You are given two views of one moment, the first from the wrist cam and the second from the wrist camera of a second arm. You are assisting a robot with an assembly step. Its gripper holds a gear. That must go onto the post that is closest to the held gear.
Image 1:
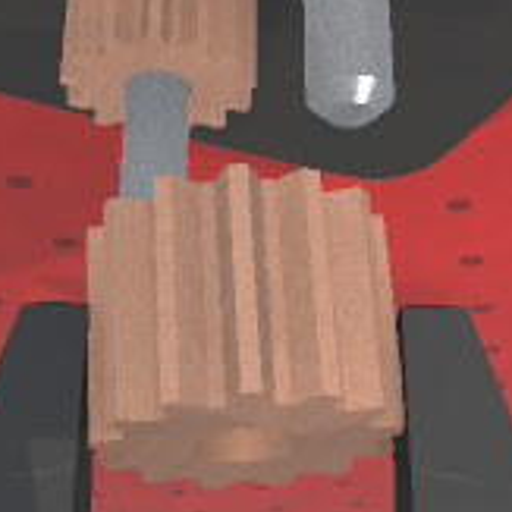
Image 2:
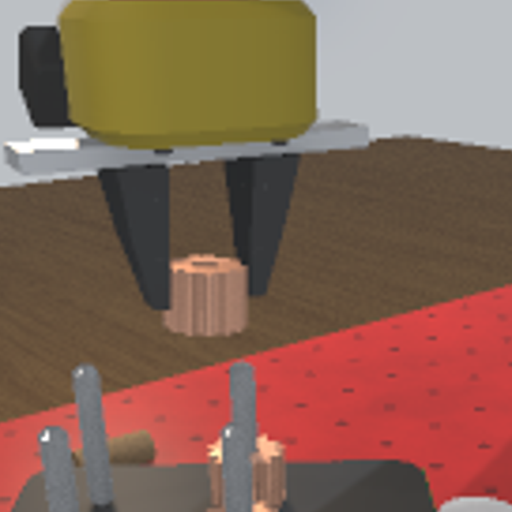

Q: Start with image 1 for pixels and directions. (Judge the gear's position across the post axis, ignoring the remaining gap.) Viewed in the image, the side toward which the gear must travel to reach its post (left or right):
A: Right

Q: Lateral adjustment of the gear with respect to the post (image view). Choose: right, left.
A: Right

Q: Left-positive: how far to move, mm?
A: -10 mm

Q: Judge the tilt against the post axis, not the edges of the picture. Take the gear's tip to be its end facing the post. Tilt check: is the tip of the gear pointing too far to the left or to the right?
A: left

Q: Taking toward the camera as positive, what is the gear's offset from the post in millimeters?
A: 3 mm

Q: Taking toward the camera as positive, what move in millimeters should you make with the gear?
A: -3 mm

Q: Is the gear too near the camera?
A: Yes
